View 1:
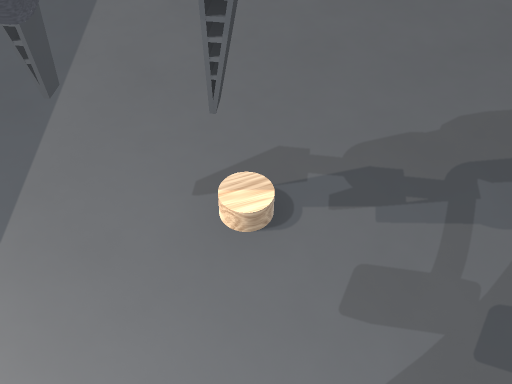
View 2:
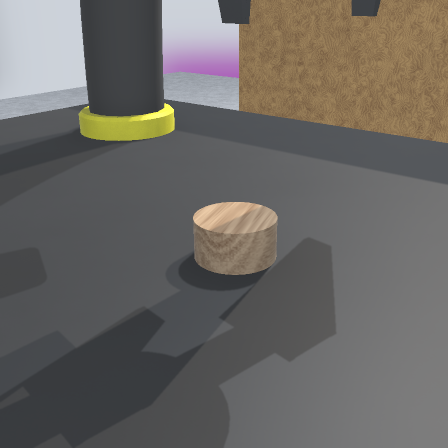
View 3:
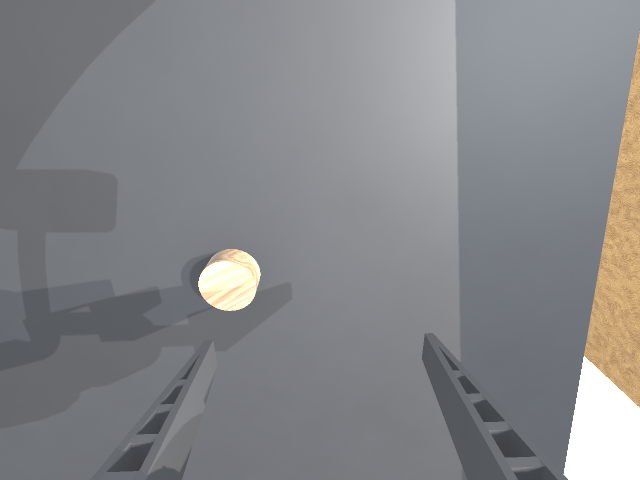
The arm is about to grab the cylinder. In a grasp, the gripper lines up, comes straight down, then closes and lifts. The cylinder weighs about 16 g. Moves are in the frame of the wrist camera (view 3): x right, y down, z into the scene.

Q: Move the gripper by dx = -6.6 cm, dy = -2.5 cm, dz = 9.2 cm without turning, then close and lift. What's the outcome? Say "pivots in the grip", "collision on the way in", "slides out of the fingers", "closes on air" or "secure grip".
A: secure grip

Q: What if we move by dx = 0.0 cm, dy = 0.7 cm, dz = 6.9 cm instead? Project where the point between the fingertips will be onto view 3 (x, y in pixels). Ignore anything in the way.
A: (319, 326)

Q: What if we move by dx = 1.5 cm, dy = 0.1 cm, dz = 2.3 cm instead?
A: (347, 337)

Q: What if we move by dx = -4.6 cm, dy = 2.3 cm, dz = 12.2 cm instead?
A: (264, 328)

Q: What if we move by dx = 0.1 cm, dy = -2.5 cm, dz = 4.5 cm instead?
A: (321, 282)

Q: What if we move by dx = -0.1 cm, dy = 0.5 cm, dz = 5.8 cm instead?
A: (318, 327)

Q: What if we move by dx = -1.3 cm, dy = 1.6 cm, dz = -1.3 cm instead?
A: (287, 399)

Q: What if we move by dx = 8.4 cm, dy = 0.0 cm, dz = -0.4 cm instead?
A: (507, 352)

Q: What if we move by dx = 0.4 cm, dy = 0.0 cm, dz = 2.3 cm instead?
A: (327, 334)
